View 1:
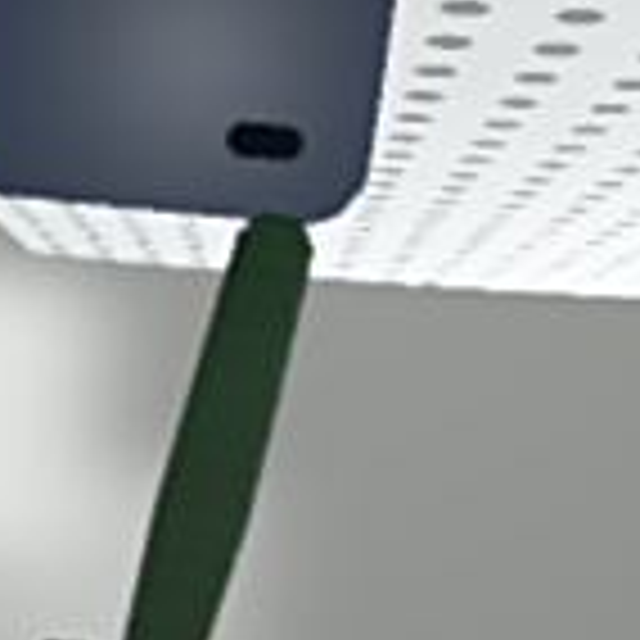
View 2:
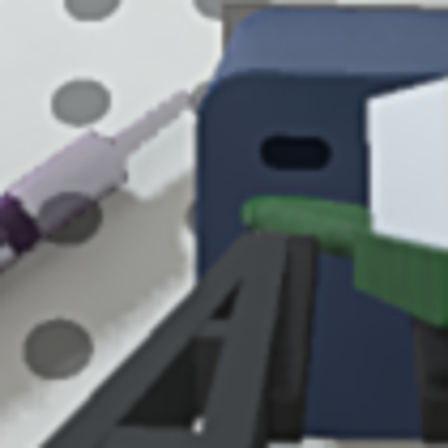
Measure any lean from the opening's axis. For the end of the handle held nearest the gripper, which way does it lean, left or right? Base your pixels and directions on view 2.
right
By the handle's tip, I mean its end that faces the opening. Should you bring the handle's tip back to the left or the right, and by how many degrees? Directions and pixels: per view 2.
The right, 7°
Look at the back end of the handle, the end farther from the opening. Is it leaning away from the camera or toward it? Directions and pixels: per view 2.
Toward it
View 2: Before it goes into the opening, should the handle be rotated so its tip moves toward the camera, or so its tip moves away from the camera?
It should be rotated so its tip moves toward the camera.
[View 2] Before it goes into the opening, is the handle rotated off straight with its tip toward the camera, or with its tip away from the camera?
It's rotated with its tip away from the camera.
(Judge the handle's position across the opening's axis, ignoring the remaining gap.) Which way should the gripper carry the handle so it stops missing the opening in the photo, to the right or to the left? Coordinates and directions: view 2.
It should carry it to the right.
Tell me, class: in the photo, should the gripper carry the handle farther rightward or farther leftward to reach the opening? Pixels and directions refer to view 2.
It should carry it farther rightward.
